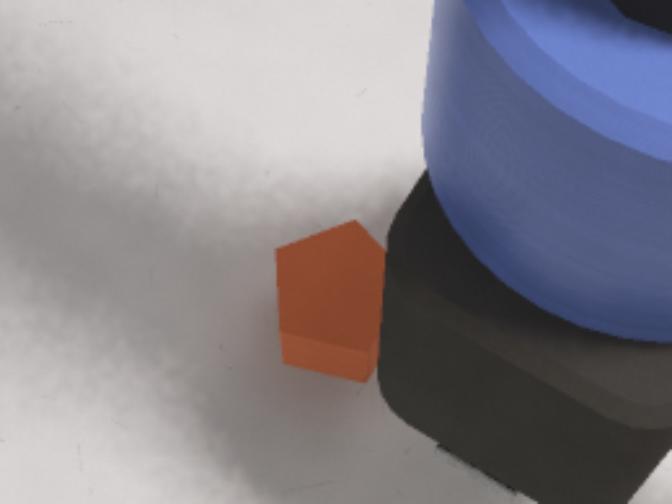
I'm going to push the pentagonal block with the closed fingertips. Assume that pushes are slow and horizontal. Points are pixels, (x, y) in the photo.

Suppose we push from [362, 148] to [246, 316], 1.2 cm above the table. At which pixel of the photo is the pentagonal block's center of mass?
[338, 303]

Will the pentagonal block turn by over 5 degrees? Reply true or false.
true
